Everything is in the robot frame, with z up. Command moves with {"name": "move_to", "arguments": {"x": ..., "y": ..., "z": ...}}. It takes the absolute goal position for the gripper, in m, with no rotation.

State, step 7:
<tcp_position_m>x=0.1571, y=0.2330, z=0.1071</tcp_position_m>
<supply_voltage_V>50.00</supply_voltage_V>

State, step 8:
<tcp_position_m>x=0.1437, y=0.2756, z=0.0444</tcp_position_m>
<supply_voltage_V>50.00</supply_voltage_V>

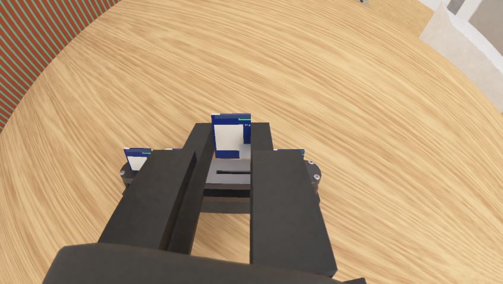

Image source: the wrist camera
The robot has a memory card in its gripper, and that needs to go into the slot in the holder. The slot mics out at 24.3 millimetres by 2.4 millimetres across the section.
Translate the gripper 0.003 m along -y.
{"name": "move_to", "arguments": {"x": 0.1437, "y": 0.2726, "z": 0.0444}}
